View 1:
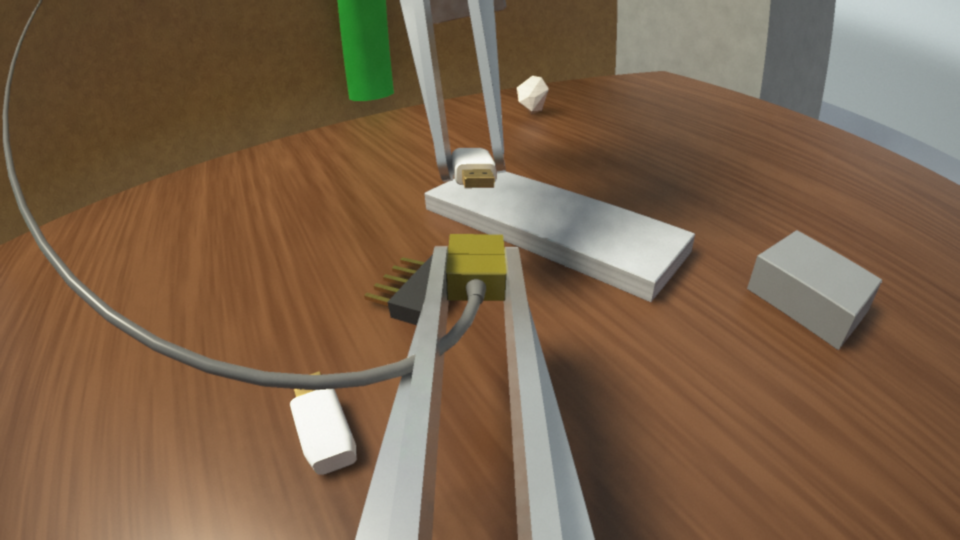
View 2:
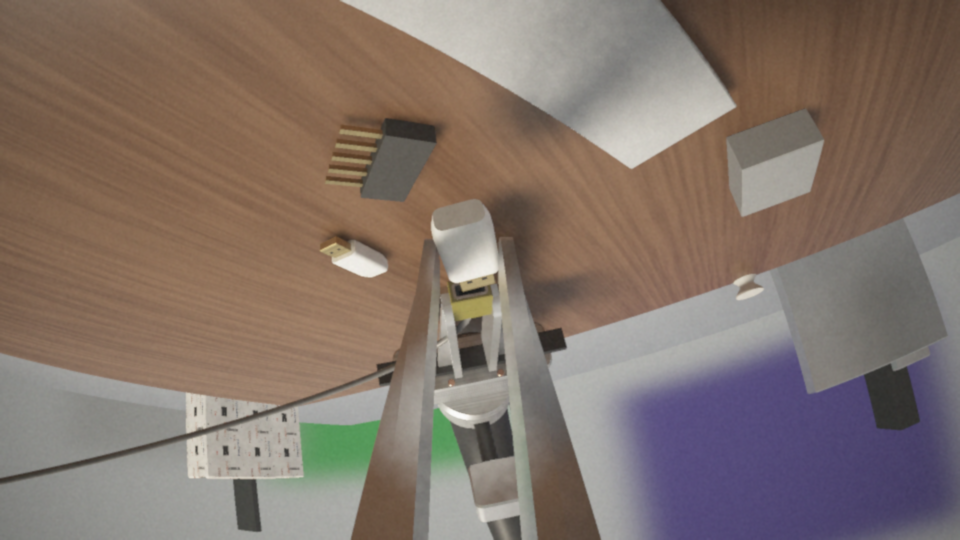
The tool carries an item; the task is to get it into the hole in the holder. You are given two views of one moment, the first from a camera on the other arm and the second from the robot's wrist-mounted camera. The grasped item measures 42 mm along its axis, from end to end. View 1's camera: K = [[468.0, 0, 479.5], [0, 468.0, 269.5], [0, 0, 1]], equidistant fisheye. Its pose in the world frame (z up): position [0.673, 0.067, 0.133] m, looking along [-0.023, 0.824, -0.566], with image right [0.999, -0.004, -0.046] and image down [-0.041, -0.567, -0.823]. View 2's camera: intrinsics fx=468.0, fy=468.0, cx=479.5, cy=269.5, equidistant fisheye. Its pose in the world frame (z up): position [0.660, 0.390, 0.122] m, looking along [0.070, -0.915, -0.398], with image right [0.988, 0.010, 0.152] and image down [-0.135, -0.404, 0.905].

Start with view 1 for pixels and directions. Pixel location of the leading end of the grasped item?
(479, 182)
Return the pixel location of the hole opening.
(476, 247)
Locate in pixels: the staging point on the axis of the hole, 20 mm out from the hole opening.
(476, 220)
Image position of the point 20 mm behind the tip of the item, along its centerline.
(474, 168)
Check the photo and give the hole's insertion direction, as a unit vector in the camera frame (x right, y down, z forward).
[0.00, 0.55, -0.83]
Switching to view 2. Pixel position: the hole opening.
(469, 288)
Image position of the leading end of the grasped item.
(477, 282)
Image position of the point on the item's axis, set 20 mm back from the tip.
(469, 254)
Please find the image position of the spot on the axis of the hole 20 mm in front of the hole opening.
(469, 268)
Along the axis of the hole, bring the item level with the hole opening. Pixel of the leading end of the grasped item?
(477, 311)
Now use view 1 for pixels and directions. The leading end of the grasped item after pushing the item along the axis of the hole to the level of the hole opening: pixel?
(479, 219)
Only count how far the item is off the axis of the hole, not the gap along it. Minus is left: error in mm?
1 mm
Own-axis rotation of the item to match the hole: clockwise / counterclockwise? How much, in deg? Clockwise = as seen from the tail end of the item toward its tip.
clockwise, 1°
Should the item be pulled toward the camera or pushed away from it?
pushed
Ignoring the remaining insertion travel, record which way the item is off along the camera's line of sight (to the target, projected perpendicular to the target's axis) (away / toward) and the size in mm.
Toward, 11 mm
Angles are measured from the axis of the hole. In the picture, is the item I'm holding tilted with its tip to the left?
No
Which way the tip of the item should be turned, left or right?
It should be turned to the left.
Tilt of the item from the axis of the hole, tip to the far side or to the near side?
near side
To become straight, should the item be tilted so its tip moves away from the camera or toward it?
It should be tilted so its tip moves away from the camera.
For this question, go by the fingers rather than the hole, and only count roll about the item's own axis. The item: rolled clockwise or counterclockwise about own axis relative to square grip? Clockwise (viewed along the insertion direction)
counterclockwise
